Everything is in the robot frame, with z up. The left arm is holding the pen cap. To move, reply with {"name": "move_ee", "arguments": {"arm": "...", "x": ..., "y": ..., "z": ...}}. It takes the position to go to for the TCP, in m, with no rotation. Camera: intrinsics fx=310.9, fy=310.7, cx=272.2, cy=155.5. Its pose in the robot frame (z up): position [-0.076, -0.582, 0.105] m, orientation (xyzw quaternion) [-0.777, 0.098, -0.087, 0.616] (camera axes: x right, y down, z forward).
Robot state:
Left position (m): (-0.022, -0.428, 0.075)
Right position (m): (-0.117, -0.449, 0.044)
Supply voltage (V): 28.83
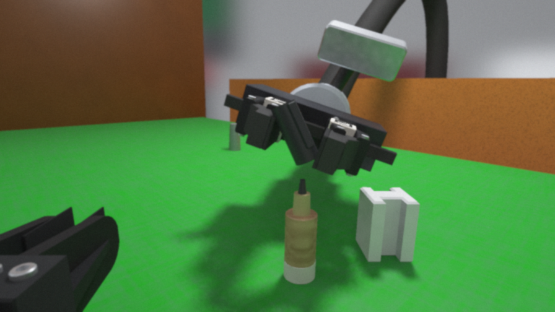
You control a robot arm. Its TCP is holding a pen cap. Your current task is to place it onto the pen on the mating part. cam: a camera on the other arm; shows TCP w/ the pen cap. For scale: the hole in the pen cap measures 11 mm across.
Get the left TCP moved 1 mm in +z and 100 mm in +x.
{"name": "move_ee", "arguments": {"arm": "left", "x": 0.078, "y": -0.428, "z": 0.076}}
